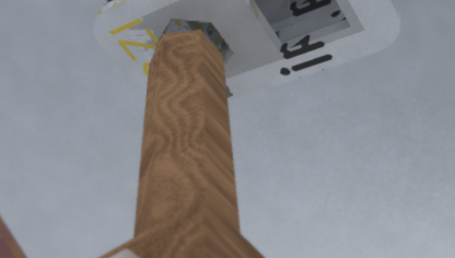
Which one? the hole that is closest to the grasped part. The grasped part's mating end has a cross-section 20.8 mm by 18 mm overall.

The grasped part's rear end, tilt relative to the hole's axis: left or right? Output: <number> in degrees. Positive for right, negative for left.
10
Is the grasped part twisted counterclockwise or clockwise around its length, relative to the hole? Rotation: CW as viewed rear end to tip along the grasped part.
counterclockwise
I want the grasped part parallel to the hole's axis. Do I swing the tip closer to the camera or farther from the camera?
closer
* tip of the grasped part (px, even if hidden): (186, 59)
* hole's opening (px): (194, 48)
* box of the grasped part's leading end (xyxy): [153, 31, 219, 86]
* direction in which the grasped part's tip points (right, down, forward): [-0.06, -0.59, 0.80]
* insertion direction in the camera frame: [0.19, -0.71, 0.68]
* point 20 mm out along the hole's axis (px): (176, 96)
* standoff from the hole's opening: 4.2 mm
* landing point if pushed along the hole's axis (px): (189, 50)
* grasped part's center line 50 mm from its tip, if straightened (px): (131, 201)
